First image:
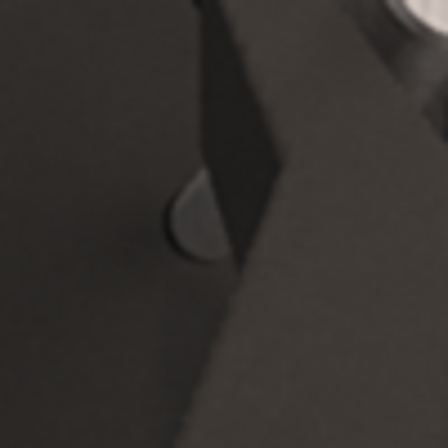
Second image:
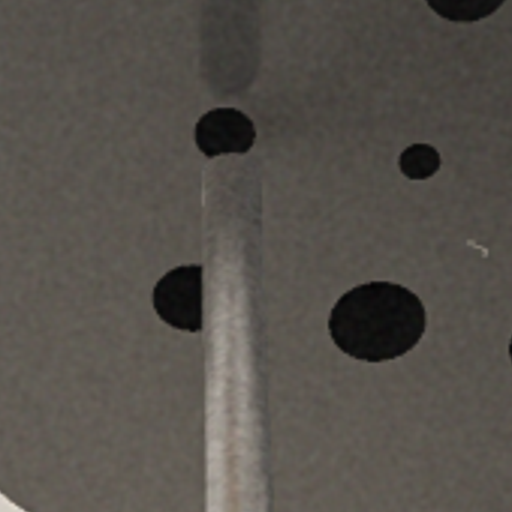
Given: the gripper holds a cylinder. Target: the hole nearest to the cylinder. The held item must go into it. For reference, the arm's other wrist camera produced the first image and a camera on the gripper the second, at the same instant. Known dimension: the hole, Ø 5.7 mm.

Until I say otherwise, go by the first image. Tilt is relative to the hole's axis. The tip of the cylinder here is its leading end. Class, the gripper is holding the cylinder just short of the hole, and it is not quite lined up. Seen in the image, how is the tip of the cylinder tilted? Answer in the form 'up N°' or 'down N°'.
down 18°
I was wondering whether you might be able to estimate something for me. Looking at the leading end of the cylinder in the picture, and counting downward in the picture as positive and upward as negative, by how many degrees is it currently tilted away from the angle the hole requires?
+18°
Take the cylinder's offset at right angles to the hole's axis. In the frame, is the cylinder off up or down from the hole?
up
